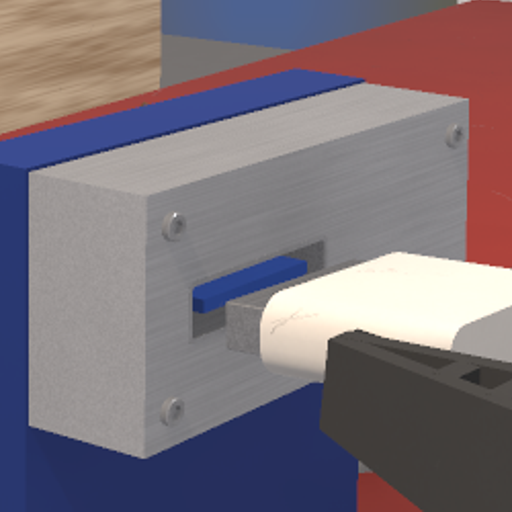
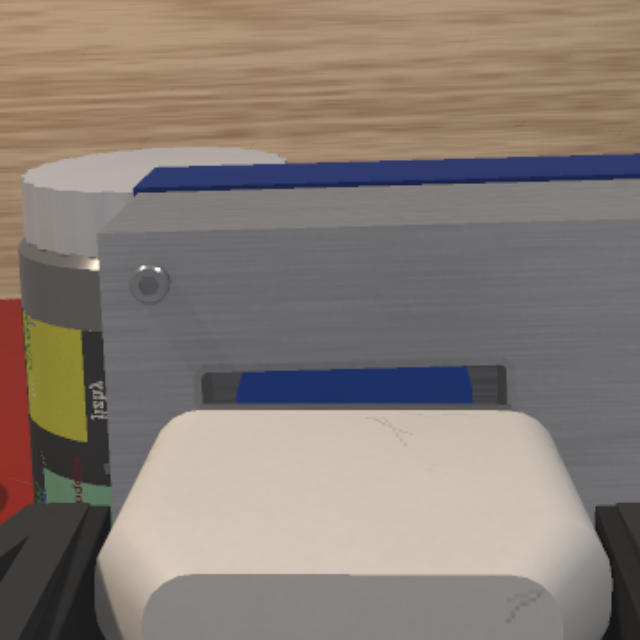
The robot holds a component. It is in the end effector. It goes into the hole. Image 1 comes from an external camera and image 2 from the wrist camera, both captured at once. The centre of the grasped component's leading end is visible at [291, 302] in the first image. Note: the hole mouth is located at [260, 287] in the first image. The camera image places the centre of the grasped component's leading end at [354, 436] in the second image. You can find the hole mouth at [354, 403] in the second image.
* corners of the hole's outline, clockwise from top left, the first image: [192, 287], [324, 239], [323, 287], [191, 339]
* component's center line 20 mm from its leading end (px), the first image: [402, 321]
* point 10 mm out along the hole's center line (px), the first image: [314, 299]
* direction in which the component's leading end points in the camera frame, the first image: [-0.83, -0.04, 0.56]
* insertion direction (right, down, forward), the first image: [-0.83, -0.08, 0.55]
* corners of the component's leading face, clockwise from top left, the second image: [198, 402], [511, 403], [510, 470], [199, 469]
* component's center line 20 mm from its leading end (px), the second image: [353, 523]
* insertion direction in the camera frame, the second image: [0.00, -0.11, 0.99]
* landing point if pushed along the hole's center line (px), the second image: [354, 414]
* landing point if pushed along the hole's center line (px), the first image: [260, 295]
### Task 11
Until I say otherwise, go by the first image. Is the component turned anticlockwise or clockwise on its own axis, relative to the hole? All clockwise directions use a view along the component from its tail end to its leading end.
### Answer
clockwise
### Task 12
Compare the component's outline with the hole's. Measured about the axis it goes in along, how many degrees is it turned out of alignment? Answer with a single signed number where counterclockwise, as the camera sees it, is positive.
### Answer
-2 degrees
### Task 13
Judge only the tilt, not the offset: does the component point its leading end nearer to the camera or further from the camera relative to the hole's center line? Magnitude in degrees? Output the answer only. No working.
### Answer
1° further
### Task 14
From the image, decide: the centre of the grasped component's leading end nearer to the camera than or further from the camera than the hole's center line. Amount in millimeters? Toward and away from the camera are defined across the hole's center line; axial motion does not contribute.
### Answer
0 mm
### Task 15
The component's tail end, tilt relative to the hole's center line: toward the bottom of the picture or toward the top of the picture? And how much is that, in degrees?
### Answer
2° up
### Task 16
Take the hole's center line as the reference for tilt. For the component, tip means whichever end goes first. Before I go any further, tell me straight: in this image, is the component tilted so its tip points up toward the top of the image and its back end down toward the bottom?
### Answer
No
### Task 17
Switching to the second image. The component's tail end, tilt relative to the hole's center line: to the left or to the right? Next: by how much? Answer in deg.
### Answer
0°
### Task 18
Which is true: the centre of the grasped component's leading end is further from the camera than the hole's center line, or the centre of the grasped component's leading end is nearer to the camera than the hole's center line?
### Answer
further
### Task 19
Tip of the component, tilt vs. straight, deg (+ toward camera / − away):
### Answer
-3°
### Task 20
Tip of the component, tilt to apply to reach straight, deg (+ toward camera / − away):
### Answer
3°
